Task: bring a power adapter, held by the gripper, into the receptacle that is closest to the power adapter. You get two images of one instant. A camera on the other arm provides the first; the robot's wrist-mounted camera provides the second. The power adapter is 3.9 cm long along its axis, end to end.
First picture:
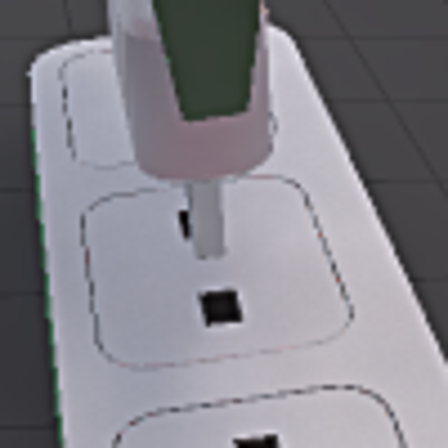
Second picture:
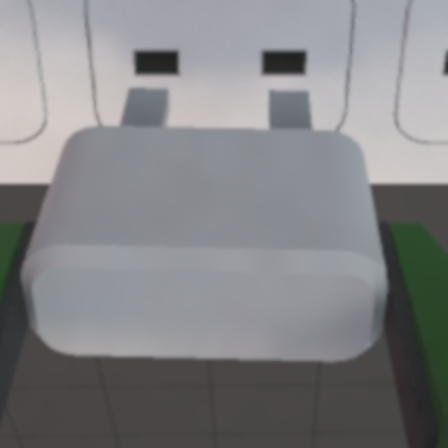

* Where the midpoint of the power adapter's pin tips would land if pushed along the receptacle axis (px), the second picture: (220, 57)
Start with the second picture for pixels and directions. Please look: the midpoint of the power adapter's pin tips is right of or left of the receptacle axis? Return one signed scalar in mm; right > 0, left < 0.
0.0
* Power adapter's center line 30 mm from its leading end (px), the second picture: (207, 249)
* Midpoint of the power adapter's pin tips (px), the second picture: (218, 97)
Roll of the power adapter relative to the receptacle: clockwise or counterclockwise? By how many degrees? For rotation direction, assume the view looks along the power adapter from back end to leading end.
0°
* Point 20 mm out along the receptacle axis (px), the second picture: (217, 142)
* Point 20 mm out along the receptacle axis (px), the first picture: (200, 148)
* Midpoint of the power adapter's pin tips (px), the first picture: (196, 202)
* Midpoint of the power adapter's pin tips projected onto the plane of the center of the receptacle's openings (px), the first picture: (200, 264)
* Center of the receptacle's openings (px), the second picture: (220, 63)
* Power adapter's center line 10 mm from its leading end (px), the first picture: (191, 144)
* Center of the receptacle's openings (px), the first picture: (208, 263)
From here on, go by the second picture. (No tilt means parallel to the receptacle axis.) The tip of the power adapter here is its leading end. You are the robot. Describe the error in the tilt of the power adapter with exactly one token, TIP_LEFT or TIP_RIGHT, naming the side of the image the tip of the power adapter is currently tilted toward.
TIP_RIGHT
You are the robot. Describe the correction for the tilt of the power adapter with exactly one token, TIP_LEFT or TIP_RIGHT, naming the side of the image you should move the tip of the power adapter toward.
TIP_LEFT
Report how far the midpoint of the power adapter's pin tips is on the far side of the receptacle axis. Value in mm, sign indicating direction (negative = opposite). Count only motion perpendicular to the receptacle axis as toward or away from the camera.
-1.2
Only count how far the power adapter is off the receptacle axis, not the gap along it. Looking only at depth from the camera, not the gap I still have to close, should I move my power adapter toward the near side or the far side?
Toward the far side.
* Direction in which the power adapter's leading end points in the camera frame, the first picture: [0.11, 0.83, 0.54]
